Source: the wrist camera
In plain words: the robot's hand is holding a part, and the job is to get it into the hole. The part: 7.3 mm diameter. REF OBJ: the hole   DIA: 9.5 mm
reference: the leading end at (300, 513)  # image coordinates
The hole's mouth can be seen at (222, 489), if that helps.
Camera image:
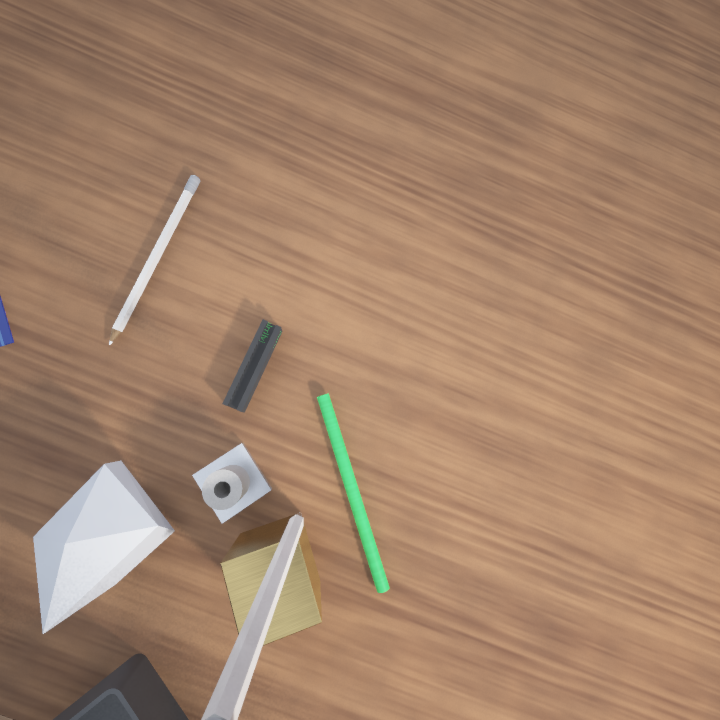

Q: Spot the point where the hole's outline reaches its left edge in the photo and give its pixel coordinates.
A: (213, 489)
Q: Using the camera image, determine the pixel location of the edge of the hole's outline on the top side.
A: (222, 481)
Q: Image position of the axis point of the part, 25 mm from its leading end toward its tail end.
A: (292, 534)
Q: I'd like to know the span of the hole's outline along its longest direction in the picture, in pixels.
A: 18
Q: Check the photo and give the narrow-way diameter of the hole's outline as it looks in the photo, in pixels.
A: 16
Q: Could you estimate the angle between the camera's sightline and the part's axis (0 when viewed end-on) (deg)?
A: 22
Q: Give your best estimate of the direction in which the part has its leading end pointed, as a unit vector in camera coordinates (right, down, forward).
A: [0.00, 0.00, 1.00]
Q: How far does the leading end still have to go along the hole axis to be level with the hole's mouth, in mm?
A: Hard to tell when looking along the axis: about 16 to 42 mm. A look from the side would help.
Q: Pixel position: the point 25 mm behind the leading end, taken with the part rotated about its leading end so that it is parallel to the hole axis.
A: (298, 525)
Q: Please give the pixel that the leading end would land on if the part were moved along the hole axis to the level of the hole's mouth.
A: (302, 500)
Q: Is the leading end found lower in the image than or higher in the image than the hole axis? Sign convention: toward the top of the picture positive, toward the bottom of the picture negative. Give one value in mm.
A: -7.1
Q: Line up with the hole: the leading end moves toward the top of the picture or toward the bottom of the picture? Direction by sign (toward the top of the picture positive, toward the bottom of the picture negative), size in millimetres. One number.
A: 7.1
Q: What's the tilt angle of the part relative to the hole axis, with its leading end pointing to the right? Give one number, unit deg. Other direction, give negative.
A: 6
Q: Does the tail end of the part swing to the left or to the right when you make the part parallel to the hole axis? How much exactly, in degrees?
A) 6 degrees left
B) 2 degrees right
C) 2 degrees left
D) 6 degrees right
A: D
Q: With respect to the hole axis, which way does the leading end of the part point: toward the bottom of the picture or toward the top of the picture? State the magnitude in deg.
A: 9 degrees up
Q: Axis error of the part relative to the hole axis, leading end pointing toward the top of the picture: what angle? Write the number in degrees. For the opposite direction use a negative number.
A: 9
